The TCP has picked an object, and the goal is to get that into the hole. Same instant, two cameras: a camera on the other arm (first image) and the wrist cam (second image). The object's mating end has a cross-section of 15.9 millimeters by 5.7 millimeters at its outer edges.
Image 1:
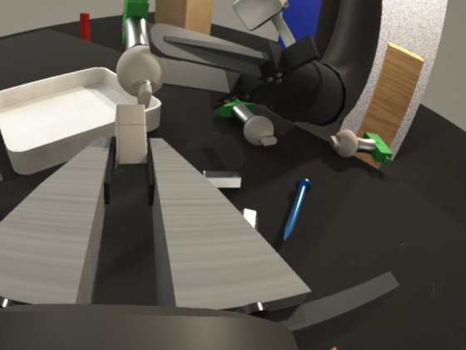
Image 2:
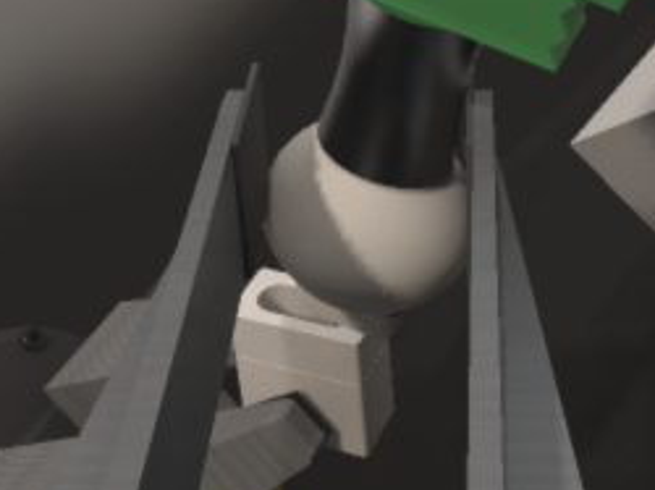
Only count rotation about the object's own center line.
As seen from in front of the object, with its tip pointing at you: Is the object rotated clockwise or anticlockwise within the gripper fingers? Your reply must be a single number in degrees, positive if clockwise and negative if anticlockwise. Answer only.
-20
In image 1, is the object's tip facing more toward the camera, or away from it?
toward
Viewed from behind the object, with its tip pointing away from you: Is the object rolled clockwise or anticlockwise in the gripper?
clockwise
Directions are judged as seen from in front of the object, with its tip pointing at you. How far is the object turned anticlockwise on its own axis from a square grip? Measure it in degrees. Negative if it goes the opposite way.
+20
